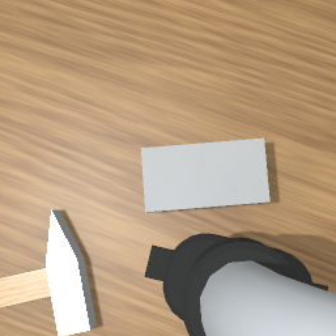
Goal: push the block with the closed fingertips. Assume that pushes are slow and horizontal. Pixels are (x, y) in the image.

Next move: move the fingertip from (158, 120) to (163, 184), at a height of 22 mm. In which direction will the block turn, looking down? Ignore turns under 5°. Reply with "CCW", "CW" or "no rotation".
CCW
